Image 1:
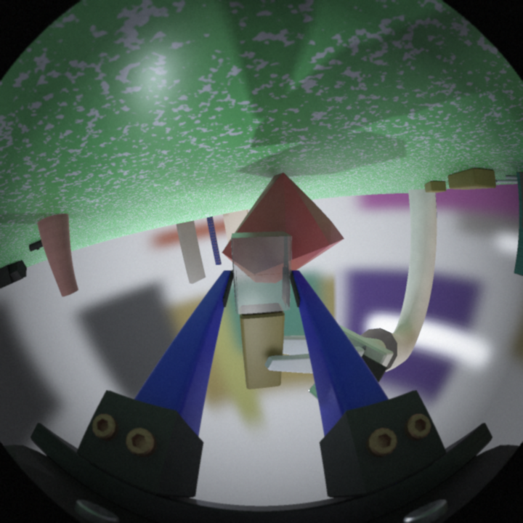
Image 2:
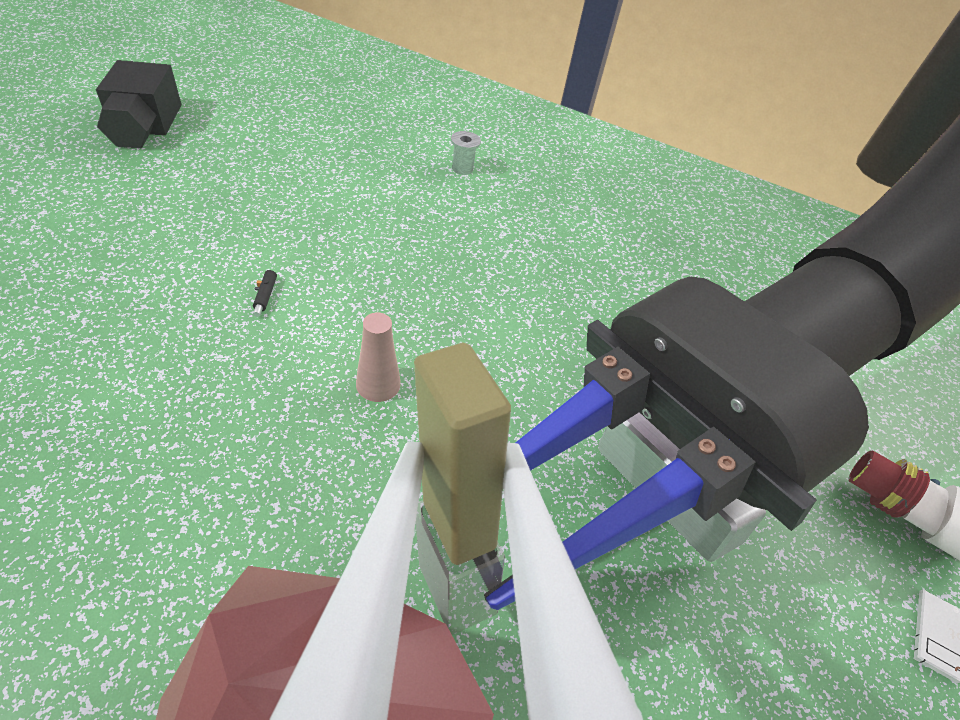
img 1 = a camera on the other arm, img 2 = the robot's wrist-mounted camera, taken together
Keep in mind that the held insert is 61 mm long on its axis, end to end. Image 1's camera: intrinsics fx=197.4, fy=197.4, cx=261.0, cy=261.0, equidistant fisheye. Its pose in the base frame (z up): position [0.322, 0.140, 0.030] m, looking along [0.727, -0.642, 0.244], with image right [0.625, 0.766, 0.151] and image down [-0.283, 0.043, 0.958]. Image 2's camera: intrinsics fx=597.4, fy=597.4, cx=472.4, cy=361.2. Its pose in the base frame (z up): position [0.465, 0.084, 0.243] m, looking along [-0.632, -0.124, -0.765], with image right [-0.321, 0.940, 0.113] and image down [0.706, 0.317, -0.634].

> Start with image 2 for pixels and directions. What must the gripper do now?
It's lined up and straight, so push it straight in.
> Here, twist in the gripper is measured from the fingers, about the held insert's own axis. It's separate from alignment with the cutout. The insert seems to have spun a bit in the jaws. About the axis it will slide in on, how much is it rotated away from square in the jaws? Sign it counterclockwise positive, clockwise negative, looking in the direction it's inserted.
25°
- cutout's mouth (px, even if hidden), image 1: (261, 304)
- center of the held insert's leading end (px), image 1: (261, 309)
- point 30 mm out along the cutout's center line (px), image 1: (262, 346)
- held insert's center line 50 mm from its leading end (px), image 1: (262, 371)
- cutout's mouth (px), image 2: (458, 530)
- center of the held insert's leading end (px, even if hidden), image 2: (459, 524)
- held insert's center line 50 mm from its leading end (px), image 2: (460, 411)
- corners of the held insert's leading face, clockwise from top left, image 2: (426, 502), (462, 488), (493, 547), (455, 563)
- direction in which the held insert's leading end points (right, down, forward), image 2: [-0.02, 0.71, 0.70]
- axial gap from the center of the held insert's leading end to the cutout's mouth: 3 mm
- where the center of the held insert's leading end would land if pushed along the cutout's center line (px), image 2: (459, 529)
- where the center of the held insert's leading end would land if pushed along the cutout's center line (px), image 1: (261, 304)
